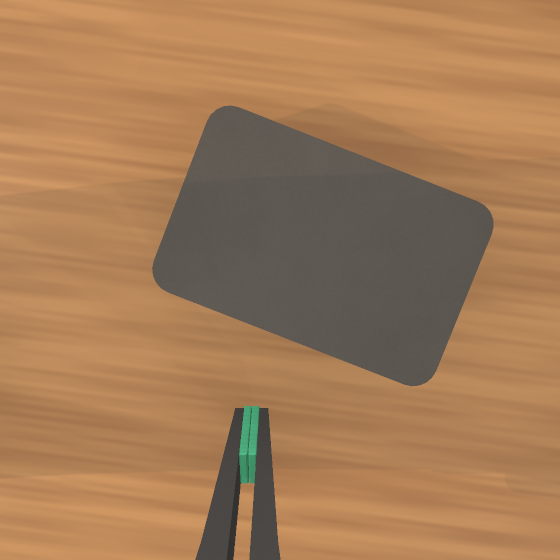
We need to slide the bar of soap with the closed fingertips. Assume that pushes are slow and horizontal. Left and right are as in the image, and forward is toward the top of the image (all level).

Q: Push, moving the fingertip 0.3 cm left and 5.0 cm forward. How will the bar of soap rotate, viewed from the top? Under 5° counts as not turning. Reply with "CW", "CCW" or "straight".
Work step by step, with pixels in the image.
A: The push goes from (252, 419) to (244, 272).
In the image, it goes mostly up.
The center of mass is at (318, 248).
The push's line passes left of the center of mass.
Pushing up, left of the center of mass, turns it clockwise.
Answer: CW

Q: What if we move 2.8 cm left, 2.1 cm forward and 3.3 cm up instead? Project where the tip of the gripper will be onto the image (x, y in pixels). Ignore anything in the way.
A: (140, 384)

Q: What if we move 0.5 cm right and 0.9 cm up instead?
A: (265, 428)
